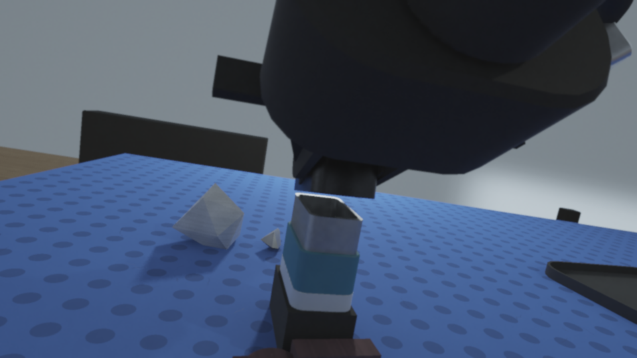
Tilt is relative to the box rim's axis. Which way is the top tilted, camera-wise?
Away from the camera.
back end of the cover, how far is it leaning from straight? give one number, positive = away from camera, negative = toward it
+11.1°
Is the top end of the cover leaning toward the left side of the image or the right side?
Left side
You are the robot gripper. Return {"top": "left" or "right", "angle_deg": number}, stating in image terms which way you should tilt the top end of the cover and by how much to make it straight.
{"top": "right", "angle_deg": 3.2}
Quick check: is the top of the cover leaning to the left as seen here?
Yes.
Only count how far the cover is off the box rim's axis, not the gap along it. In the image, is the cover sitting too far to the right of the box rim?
Yes
